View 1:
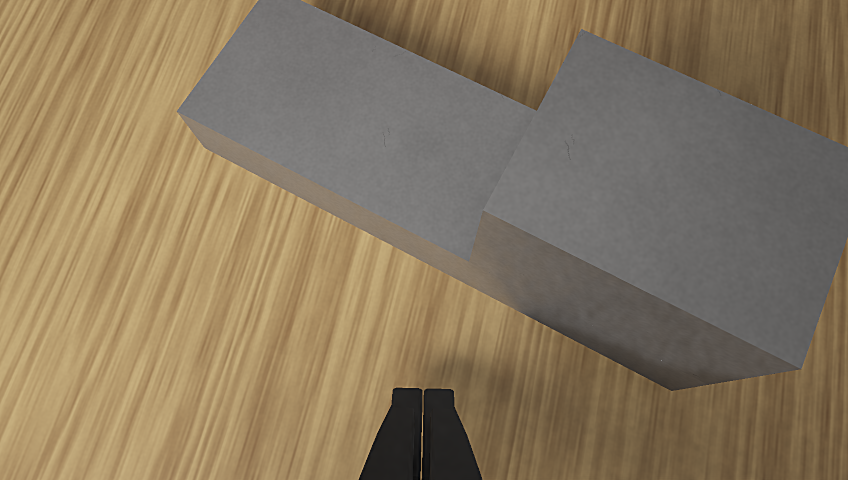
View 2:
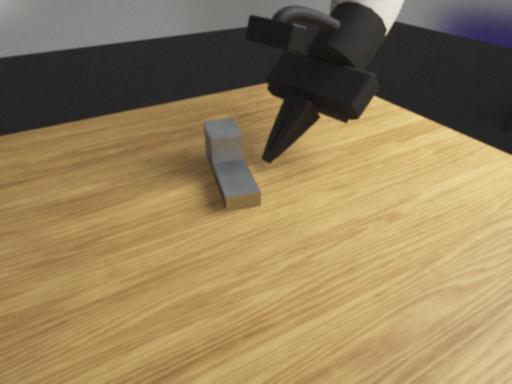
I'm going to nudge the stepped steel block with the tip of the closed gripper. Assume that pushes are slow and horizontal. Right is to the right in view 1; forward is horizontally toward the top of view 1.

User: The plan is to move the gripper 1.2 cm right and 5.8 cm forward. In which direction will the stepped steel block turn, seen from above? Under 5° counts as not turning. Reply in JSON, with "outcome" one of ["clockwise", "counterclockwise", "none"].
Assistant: {"outcome": "clockwise"}

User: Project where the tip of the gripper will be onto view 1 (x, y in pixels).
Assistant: (477, 121)

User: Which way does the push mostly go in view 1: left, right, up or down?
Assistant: up
